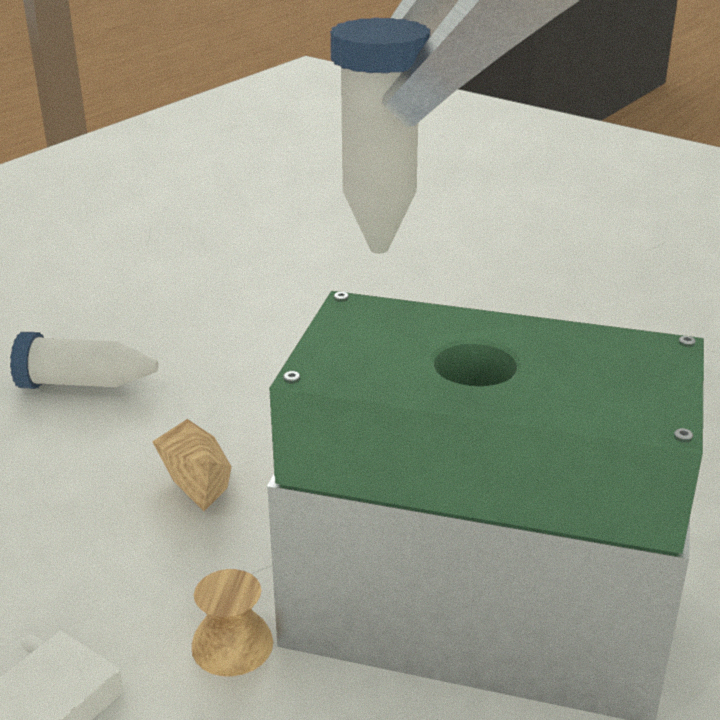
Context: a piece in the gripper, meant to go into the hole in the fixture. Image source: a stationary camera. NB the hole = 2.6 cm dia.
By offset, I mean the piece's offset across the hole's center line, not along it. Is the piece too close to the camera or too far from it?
Too far
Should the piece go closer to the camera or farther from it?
Closer
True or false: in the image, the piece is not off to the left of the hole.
False
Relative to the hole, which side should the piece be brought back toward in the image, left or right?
Right
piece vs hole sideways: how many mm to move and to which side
31.1 mm, right
